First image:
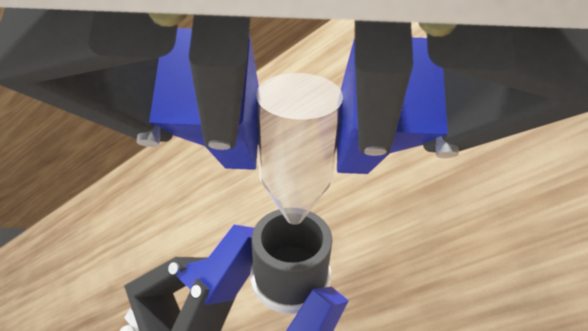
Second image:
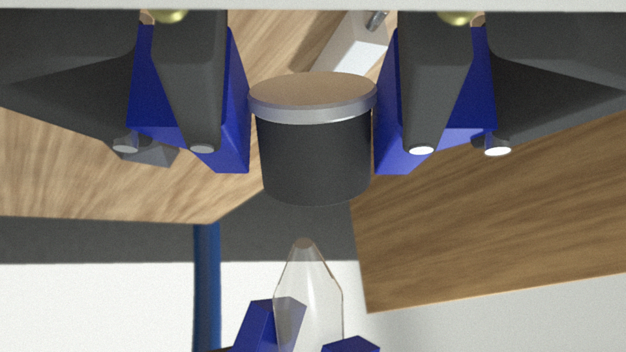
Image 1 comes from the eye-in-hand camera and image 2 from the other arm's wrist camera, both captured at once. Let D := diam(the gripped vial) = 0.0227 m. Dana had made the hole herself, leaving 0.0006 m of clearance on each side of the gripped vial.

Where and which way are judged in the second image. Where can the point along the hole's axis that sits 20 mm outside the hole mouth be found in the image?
x=320, y=237
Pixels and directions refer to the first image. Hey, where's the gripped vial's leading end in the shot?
x=294, y=218
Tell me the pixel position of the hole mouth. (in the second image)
x=316, y=180
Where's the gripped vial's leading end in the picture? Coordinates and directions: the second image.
x=303, y=243
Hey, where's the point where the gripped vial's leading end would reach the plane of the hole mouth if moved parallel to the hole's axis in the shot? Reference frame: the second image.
x=299, y=188
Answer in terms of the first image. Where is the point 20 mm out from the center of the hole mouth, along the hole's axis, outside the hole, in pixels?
x=293, y=200
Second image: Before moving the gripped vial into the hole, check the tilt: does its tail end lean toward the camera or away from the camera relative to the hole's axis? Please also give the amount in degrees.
0°
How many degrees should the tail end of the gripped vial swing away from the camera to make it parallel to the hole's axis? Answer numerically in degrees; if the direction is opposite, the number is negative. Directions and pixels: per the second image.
0
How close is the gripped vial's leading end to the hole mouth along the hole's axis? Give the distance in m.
0.018 m
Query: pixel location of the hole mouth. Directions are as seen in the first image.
x=292, y=236
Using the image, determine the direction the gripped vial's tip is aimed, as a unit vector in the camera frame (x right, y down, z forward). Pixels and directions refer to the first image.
[-0.03, 0.75, 0.66]
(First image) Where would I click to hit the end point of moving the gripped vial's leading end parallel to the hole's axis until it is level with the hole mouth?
x=293, y=251
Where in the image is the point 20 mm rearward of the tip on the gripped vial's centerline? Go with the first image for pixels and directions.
x=296, y=174
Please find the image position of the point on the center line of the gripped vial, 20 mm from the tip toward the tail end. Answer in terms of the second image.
x=307, y=294
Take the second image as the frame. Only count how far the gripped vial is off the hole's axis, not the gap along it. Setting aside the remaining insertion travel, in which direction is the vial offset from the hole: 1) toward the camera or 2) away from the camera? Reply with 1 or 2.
1
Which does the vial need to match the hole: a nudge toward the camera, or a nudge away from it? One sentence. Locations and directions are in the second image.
It needs a nudge away from the camera.
